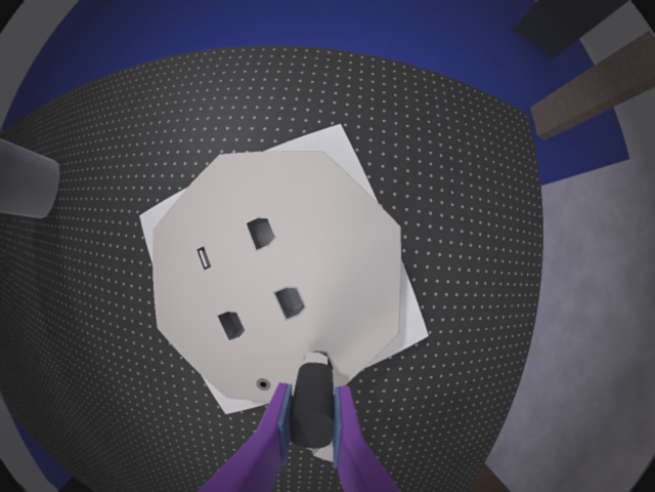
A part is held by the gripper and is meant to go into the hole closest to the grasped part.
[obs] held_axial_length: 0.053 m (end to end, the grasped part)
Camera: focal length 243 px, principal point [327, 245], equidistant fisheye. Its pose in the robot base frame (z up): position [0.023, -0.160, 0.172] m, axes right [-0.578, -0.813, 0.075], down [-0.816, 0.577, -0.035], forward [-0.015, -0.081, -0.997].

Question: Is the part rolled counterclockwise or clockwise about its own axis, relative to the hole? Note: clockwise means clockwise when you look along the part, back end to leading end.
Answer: clockwise
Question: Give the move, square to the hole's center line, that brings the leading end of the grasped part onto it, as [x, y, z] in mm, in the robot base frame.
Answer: [-2.8, -0.6, 0.0]
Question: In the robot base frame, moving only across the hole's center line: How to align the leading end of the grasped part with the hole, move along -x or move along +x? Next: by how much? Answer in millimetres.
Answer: 3 mm -x
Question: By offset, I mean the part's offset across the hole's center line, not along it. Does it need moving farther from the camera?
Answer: Yes.
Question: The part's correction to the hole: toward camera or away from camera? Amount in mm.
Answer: Away from camera, 2 mm.
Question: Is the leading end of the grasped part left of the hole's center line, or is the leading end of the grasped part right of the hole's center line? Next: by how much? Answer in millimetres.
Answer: 2 mm left
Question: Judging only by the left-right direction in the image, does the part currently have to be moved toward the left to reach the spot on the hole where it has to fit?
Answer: No
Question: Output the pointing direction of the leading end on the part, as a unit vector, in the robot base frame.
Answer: [0.01, -0.10, -0.99]
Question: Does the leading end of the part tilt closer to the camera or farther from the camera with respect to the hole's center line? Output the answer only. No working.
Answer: closer
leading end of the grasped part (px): [316, 364]
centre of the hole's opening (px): [320, 364]
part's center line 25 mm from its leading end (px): [314, 390]
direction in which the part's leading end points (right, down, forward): [0.00, -0.03, 1.00]
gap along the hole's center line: 4 mm
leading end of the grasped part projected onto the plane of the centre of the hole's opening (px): [316, 361]
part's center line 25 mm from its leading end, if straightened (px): [318, 387]
